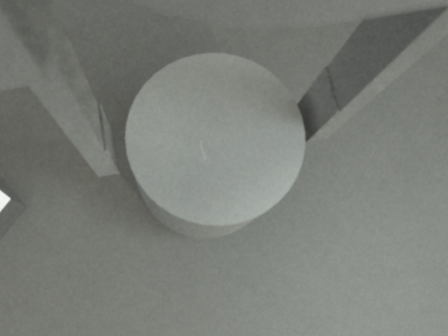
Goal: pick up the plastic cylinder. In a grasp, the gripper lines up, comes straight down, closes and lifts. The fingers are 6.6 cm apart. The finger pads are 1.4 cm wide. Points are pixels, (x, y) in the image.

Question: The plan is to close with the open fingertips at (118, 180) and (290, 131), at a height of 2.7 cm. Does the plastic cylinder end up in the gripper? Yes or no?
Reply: Yes
